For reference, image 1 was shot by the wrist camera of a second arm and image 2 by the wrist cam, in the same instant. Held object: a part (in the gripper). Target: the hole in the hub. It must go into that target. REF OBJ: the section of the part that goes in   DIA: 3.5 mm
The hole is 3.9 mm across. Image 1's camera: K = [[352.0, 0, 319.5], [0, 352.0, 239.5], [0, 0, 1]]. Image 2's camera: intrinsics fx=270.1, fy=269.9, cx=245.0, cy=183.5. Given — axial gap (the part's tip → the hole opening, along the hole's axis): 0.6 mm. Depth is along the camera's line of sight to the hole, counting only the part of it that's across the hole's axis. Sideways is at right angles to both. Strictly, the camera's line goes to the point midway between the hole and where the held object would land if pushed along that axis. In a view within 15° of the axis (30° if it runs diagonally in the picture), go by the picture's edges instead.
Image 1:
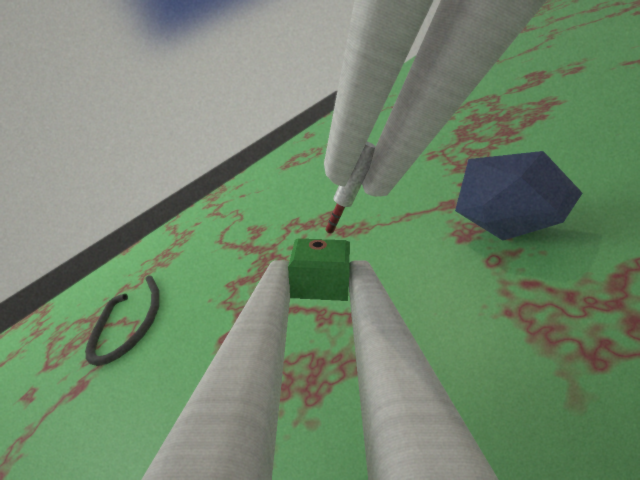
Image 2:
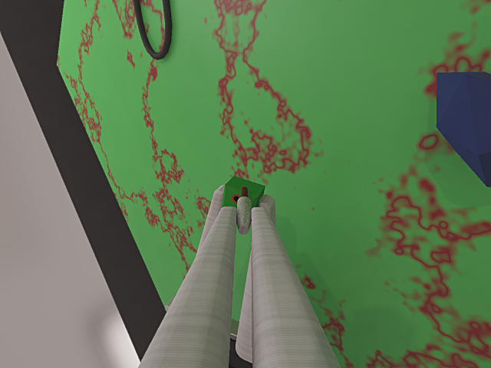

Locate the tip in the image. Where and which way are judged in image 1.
(328, 231)
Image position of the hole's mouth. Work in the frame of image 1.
(317, 244)
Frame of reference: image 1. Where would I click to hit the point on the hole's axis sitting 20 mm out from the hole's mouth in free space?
(317, 195)
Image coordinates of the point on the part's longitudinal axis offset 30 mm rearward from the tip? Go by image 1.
(360, 162)
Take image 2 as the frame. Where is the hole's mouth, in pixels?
(236, 199)
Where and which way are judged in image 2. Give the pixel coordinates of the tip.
(244, 188)
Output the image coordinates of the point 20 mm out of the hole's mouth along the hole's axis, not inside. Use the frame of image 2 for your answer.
(222, 216)
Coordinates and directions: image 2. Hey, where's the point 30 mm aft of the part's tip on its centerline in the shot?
(243, 221)
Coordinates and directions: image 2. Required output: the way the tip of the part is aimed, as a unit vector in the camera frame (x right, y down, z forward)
[0.01, -0.49, 0.87]
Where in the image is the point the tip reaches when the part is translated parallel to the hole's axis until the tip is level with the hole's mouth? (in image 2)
(244, 188)
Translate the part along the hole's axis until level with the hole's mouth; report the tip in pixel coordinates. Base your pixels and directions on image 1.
(328, 232)
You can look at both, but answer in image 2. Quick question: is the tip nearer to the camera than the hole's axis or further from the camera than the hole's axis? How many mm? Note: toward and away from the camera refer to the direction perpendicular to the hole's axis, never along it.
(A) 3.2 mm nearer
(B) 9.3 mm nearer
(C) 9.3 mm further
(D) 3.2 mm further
B
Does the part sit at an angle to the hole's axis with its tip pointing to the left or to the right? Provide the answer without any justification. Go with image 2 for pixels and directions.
Left
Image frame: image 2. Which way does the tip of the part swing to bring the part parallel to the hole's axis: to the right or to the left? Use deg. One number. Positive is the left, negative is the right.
-18.5
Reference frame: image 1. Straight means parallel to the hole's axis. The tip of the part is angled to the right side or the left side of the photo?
It is angled to the left side.
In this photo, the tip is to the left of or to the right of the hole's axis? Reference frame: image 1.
Right
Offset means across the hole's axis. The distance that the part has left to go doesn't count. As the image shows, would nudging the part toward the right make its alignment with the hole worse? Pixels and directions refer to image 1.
Yes
